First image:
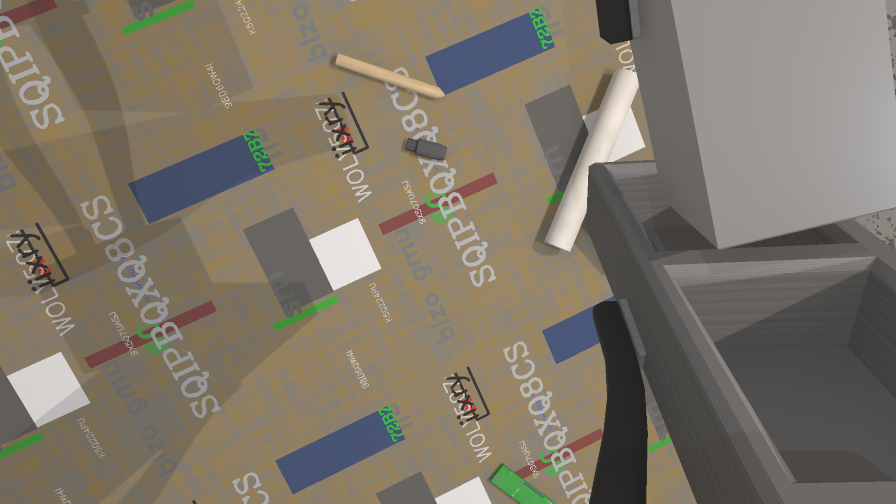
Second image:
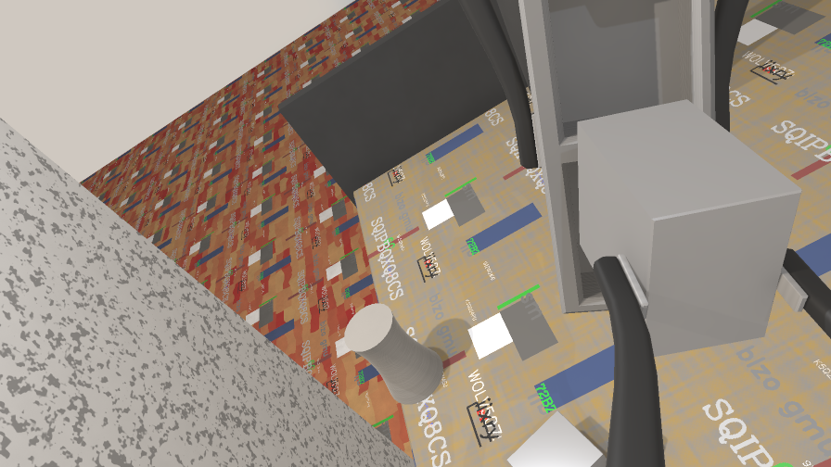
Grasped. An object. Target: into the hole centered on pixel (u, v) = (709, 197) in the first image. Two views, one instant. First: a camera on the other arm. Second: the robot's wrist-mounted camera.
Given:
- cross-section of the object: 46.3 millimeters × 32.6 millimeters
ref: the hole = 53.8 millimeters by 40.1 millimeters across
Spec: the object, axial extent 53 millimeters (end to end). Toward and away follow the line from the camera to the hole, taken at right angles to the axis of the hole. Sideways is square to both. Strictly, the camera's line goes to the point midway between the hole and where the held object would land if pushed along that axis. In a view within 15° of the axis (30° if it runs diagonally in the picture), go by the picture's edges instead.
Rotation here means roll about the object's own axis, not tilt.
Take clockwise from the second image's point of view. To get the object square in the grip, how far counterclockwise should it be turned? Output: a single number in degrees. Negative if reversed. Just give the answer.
-6
